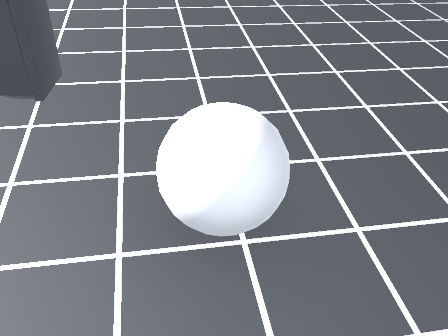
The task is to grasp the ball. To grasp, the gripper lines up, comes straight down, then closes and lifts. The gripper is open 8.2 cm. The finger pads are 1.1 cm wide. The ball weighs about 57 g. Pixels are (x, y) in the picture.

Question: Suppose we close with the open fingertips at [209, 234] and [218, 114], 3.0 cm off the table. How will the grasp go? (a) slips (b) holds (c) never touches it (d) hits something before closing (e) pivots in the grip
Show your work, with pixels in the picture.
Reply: Way in: clear.
The fingers overlap it by 2.6 cm from their tips.
Width at the pads: 5.6 cm
Once gripped, the pads press on it about 10° from head-on.
Weight: about 57 g
Center of mass: [223, 169], 0.4 cm horizontally from the middle of where it's gripped
The pads can hold that.
Answer: b
